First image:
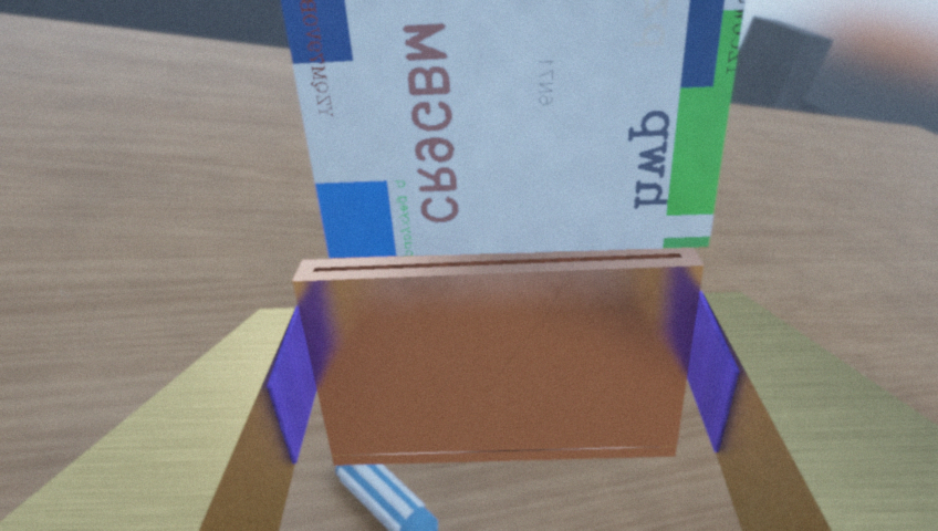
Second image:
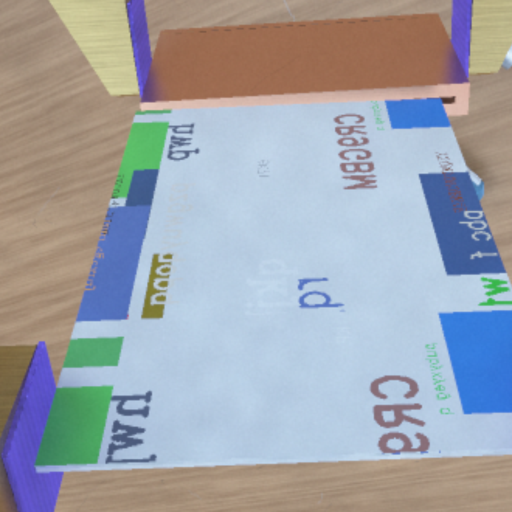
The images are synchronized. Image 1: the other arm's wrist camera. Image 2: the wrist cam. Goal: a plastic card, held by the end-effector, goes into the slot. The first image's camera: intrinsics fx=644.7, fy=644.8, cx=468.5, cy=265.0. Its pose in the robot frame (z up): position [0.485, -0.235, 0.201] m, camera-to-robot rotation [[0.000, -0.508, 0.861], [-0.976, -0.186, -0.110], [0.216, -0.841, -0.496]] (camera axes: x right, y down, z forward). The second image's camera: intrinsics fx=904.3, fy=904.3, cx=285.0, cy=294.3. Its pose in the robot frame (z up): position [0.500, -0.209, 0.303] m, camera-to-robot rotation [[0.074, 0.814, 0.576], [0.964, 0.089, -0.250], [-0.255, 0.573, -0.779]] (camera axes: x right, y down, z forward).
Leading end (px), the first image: [515, 252]
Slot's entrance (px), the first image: [495, 262]
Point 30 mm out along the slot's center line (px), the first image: [486, 54]
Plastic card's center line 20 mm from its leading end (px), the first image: [512, 115]
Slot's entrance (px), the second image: [305, 108]
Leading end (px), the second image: [288, 106]
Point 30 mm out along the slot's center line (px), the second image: [311, 189]
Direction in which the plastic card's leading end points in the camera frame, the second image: [-0.01, -0.58, 0.81]
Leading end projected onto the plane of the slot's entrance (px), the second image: [287, 100]
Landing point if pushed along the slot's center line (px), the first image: [515, 268]
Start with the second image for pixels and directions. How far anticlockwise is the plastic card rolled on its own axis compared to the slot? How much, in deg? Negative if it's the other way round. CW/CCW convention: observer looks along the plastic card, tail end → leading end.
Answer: -1.1
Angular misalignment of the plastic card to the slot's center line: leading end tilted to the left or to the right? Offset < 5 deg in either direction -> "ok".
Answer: ok
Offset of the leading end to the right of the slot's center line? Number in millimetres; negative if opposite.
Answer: -3.0
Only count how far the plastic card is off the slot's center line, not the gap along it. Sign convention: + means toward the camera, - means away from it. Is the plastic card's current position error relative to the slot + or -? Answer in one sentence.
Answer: The error is +.
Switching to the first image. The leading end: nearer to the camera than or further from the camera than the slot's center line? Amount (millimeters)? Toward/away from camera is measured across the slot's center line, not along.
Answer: 1.8 mm nearer
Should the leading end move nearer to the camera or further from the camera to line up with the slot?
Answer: Further
